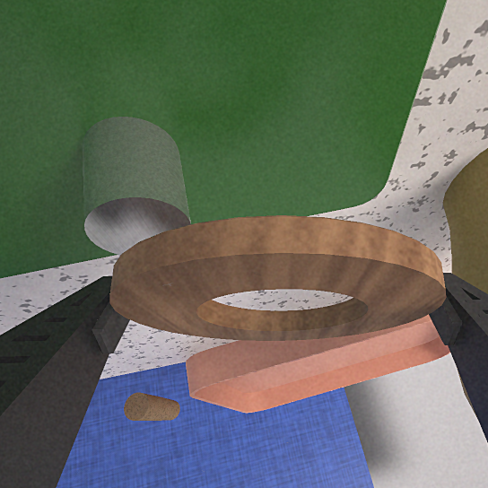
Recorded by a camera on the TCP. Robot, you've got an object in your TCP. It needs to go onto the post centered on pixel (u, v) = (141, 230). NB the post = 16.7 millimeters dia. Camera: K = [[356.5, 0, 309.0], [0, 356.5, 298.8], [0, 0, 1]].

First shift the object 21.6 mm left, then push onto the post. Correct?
Not yet. Tilt the object's tail end 12 deg right and 9 deg toward the camera, pivoting on its leading end. Then make that move, and slide it straight on.
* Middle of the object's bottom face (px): (283, 290)
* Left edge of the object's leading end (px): (121, 286)
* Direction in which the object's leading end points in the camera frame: [-0.03, -0.96, 0.28]
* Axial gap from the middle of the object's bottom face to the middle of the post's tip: 15.8 mm
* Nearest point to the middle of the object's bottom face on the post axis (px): (149, 313)
